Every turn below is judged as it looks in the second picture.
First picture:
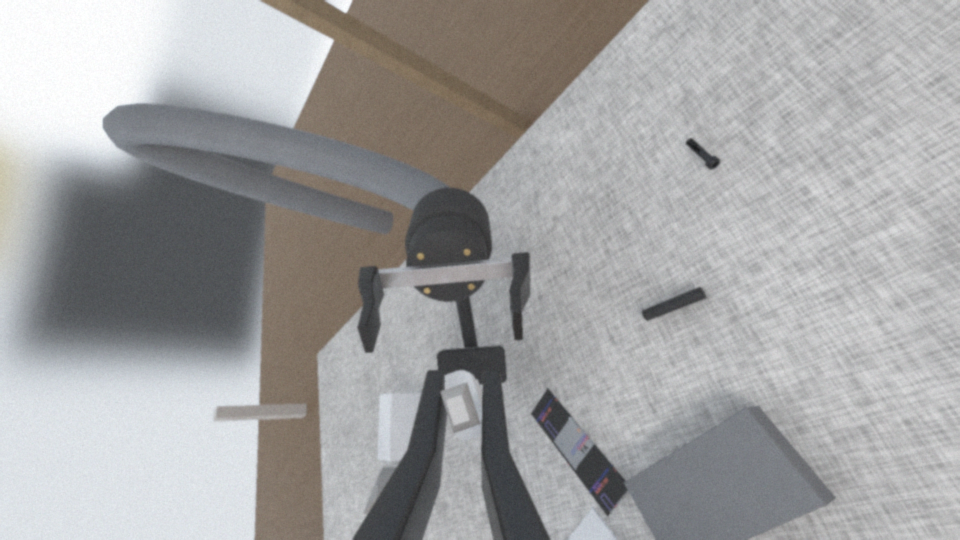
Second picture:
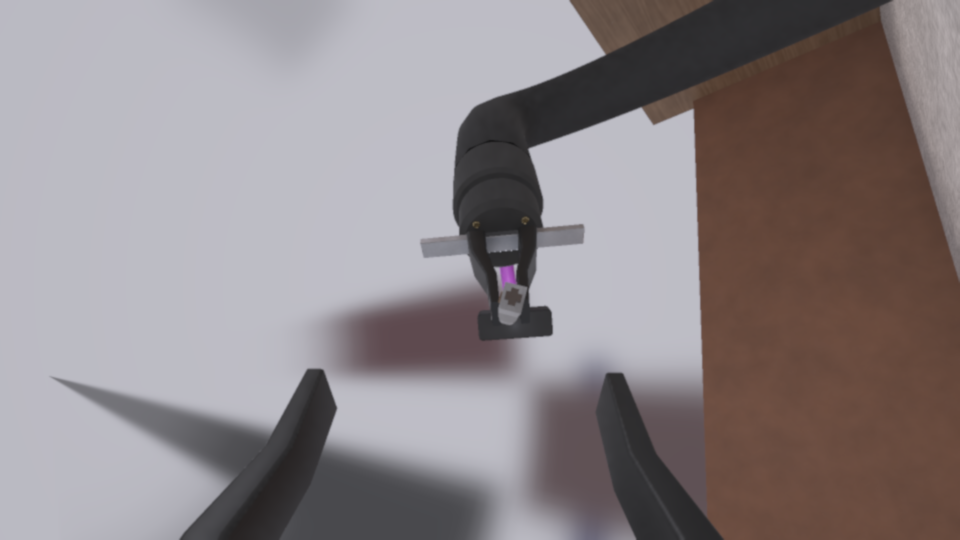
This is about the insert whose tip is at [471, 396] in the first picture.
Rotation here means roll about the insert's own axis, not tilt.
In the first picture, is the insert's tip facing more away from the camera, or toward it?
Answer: away
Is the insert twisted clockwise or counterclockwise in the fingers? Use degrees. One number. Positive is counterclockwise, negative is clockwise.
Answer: -19
